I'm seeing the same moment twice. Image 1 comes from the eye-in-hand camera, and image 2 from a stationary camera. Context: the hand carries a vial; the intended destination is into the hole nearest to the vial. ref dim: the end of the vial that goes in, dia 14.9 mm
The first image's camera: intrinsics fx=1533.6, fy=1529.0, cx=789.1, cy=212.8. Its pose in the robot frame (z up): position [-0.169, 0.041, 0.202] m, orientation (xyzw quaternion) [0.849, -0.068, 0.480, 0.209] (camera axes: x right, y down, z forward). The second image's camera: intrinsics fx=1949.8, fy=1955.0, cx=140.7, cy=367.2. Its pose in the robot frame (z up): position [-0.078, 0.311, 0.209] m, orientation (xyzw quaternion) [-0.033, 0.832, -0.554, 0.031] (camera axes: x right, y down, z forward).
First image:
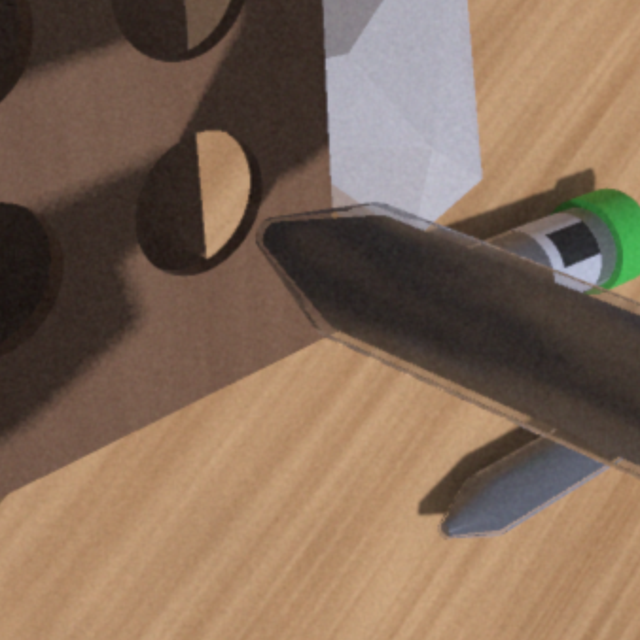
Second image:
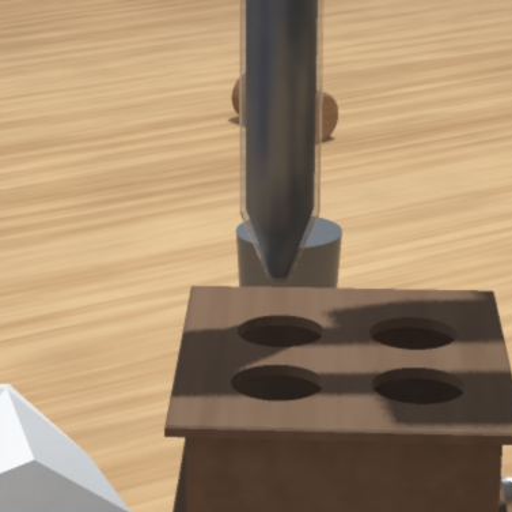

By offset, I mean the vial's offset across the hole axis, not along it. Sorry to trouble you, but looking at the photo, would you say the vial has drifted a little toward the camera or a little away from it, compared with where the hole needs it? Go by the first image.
away

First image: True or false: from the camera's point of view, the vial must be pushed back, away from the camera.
False
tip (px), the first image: (269, 233)
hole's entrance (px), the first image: (201, 204)
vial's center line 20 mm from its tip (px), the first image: (407, 291)
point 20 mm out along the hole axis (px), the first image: (331, 259)
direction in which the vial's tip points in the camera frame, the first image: [-0.84, -0.29, 0.45]
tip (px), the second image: (279, 279)
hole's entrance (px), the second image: (280, 330)
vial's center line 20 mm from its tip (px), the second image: (280, 177)
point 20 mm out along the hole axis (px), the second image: (282, 230)
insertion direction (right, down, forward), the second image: [0.02, 0.92, 0.39]
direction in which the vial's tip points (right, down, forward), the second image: [0.02, 0.92, 0.39]
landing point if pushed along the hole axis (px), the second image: (278, 330)
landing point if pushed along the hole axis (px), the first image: (205, 206)
